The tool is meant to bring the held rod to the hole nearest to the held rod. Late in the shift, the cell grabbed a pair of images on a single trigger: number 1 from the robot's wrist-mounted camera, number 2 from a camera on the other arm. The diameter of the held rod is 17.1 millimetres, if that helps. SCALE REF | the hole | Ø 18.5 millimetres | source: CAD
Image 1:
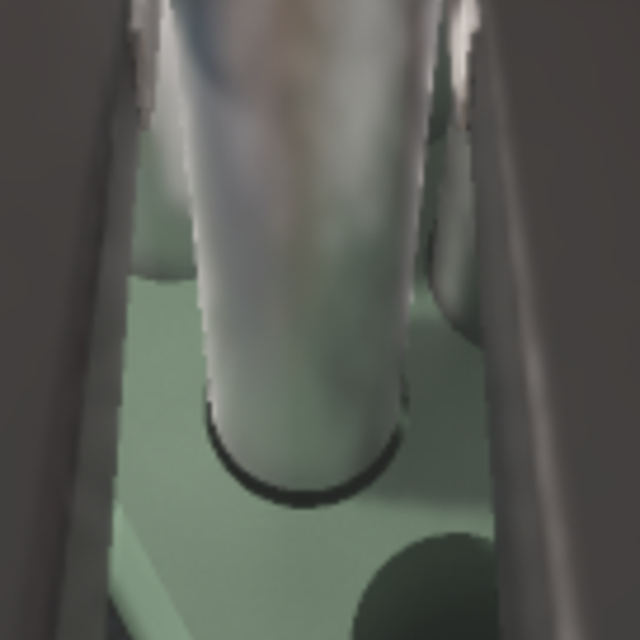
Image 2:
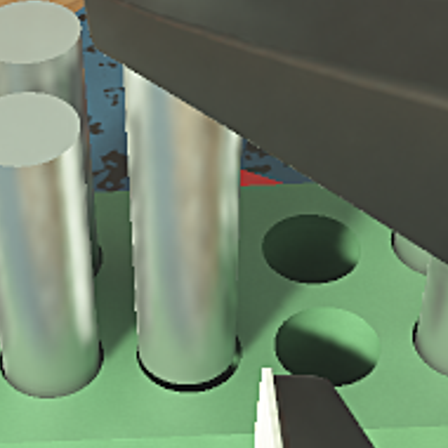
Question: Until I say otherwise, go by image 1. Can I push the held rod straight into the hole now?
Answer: Yes. It's lined up and straight, so guide it straight in.
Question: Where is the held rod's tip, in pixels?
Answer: (305, 392)
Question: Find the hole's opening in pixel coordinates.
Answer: (306, 402)
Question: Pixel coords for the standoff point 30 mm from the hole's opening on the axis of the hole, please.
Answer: (306, 260)
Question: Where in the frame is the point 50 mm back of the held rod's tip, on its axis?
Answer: (305, 126)
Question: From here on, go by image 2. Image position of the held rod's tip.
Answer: (186, 346)
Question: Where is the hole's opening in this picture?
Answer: (189, 351)
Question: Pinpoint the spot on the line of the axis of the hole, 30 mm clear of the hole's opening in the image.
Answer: (187, 229)
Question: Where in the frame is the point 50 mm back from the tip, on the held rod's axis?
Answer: (184, 126)
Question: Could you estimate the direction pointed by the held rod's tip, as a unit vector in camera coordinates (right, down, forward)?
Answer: [0.05, 0.69, 0.73]
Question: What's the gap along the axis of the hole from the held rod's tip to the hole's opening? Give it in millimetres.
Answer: 1 mm
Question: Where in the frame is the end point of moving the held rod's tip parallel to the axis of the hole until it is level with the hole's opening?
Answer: (186, 351)
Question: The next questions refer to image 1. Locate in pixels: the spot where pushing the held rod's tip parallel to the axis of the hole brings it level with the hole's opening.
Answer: (305, 397)
